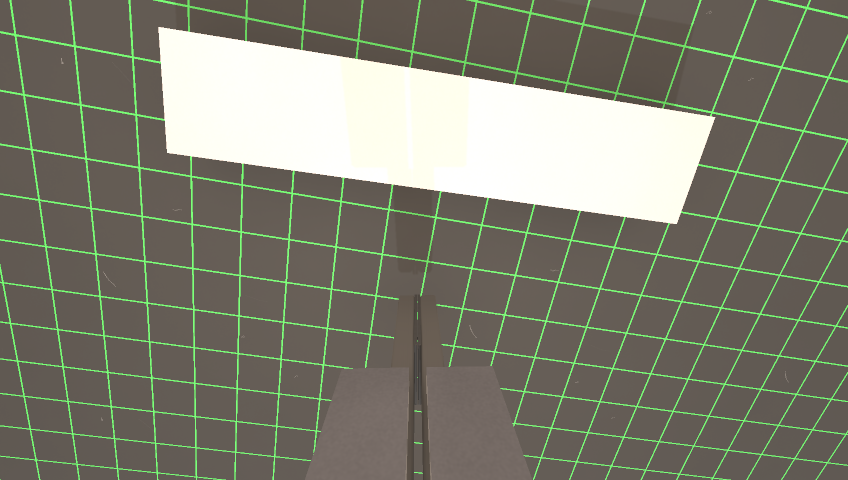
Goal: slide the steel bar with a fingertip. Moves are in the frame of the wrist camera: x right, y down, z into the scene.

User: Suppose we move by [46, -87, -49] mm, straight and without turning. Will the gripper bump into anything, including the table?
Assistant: No.

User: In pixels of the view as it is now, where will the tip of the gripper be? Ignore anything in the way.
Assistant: [590, 25]

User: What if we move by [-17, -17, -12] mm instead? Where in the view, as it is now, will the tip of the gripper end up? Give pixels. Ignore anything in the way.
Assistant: [370, 279]

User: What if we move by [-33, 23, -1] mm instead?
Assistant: [334, 375]
